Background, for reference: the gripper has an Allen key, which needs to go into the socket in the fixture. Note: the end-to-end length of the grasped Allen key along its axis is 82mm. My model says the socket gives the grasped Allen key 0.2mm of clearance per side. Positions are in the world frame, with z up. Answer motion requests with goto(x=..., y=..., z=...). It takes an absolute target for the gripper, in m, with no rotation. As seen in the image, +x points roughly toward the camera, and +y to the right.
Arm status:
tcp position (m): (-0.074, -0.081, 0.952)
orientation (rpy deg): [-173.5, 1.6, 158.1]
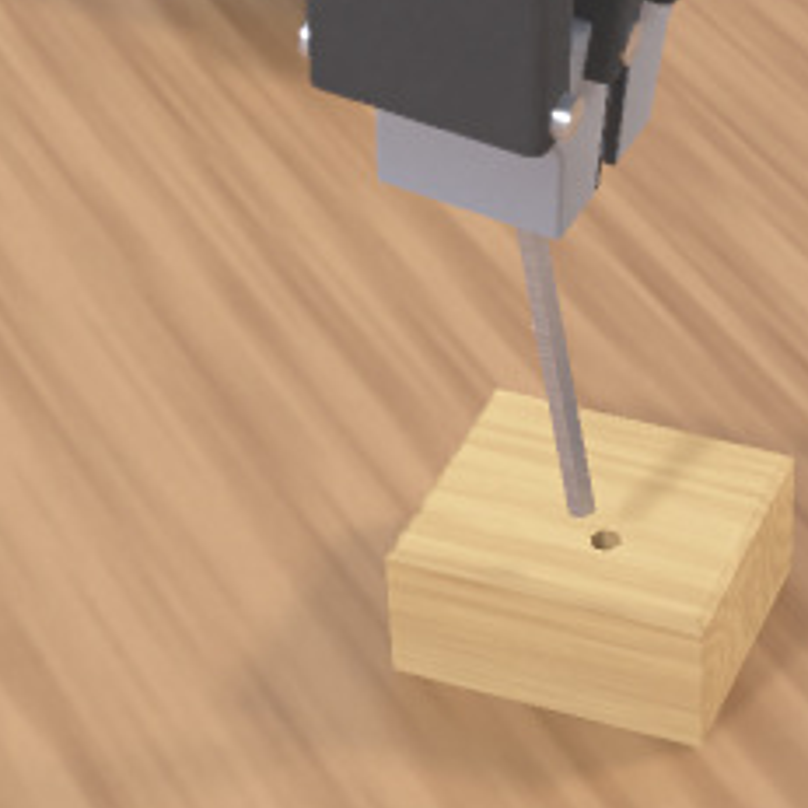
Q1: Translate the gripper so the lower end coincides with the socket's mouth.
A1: goto(x=-0.077, y=-0.078, z=0.945)
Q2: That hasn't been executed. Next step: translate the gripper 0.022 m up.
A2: goto(x=-0.074, y=-0.081, z=0.974)
